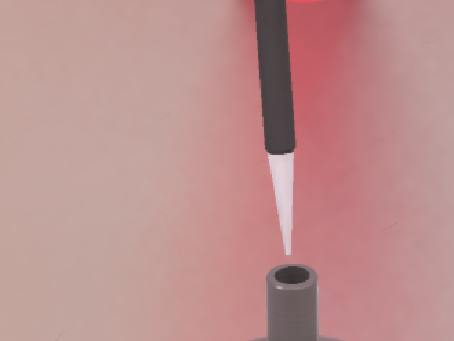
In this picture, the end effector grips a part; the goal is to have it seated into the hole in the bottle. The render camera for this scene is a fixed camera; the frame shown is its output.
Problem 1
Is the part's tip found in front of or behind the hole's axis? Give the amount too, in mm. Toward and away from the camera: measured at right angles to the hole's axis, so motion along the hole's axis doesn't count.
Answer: Behind, 9.8 mm
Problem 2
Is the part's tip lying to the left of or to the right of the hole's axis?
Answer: Left
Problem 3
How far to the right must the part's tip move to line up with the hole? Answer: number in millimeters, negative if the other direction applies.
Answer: 0.9
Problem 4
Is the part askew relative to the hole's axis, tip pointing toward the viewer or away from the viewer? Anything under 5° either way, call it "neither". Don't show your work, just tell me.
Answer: Toward
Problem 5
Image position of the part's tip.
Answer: (288, 254)
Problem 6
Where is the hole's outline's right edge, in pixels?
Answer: (310, 275)
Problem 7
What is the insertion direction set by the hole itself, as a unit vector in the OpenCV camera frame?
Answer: [0.01, 0.95, 0.32]
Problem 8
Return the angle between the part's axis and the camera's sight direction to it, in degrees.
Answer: 77°
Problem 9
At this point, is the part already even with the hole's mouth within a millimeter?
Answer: Yes
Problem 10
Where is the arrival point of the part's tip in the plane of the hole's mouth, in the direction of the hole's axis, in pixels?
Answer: (288, 256)
